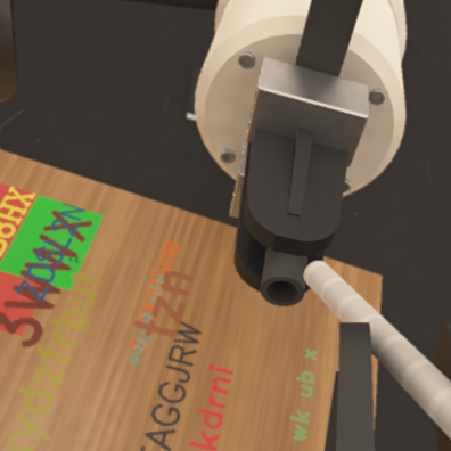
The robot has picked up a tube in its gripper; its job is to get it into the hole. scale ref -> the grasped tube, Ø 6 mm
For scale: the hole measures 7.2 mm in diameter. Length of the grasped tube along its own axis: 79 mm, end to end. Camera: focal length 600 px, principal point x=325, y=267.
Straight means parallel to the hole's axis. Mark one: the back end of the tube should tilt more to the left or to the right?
left

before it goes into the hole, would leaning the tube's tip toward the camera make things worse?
no

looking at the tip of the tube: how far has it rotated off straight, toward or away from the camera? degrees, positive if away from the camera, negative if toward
+21.9°

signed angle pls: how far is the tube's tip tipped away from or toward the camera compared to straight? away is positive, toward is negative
+21.9°

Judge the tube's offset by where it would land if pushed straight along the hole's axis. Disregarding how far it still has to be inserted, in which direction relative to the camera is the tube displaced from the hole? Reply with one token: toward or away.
toward

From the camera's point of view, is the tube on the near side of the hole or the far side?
The near side.

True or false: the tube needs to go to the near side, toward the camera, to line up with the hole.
False

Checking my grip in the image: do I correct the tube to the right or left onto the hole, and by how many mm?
Left, 7.1 mm

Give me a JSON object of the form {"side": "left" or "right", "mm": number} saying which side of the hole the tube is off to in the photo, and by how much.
{"side": "right", "mm": 7.1}
